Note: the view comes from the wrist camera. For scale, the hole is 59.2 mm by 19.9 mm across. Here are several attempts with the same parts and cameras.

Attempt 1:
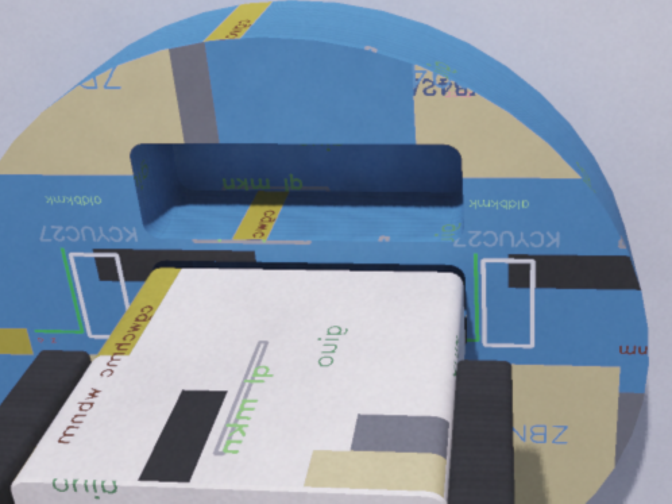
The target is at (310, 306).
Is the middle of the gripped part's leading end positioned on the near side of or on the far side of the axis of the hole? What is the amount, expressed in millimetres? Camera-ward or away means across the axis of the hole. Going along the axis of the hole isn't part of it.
0.0 mm

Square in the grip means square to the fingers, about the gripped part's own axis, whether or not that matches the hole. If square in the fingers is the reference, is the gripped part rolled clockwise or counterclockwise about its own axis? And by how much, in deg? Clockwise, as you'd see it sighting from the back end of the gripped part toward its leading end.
0.0°

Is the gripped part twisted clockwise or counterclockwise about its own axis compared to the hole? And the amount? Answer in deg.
0.0°

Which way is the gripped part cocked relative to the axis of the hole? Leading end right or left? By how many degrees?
0.0°

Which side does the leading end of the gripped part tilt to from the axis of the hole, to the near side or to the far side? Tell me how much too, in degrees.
0.0°
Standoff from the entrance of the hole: 1.5 mm

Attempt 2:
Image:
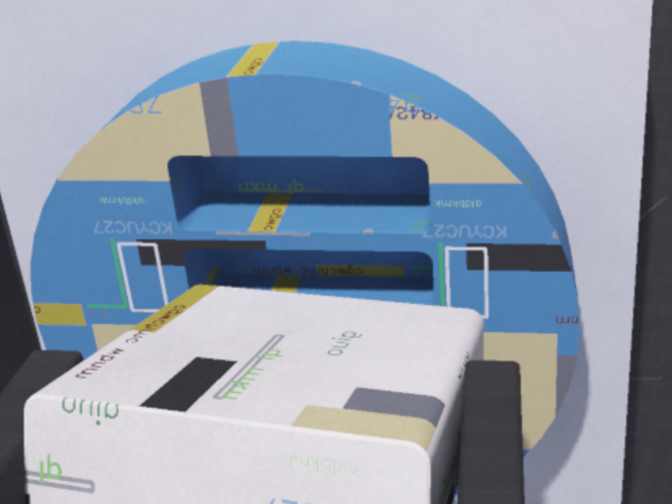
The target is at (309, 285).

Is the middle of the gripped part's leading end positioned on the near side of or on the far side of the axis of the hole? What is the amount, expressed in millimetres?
17.1 mm to the near side

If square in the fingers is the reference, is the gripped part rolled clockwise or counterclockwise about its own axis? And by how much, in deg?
1.0° clockwise

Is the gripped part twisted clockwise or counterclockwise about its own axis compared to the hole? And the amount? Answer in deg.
0.3° counterclockwise

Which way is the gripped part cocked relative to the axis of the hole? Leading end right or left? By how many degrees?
13.5° right

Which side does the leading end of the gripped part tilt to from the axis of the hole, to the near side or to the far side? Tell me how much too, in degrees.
15.5° to the far side
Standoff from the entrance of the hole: 33.4 mm

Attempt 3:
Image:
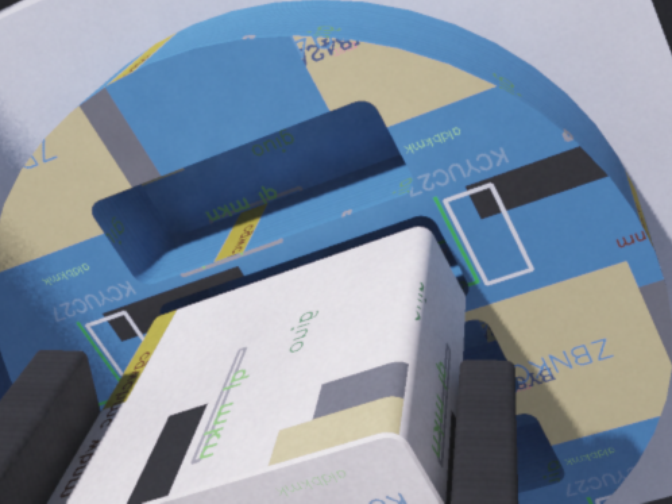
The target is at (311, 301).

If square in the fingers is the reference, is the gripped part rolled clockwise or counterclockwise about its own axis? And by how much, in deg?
22.1° counterclockwise

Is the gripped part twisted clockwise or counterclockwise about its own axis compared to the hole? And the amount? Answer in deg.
0.0°

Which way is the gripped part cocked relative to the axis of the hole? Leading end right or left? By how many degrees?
0.3° left

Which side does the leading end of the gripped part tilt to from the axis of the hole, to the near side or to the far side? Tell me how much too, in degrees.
0.1° to the far side
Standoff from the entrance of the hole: 2.8 mm

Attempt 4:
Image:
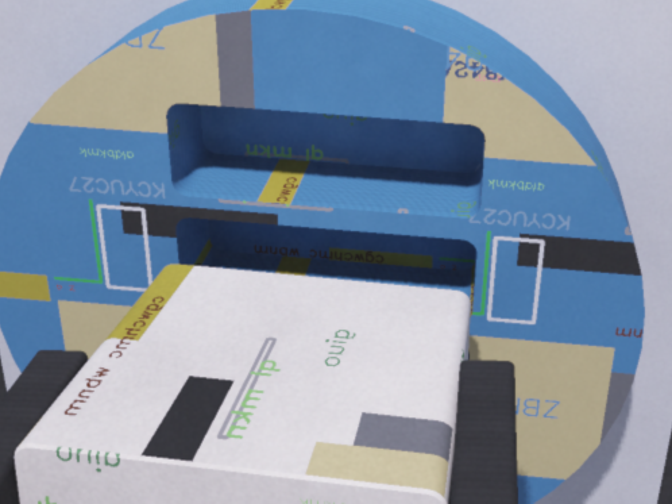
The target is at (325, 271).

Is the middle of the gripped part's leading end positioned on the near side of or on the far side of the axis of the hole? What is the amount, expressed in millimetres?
3.9 mm to the far side

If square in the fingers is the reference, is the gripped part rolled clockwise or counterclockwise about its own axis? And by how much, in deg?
3.8° clockwise

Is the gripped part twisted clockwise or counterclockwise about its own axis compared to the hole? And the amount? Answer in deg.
0.9° counterclockwise

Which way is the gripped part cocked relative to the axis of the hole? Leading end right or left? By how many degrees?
3.6° right

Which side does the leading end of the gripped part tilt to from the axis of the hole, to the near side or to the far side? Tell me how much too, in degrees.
4.6° to the far side
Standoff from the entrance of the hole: 9.3 mm
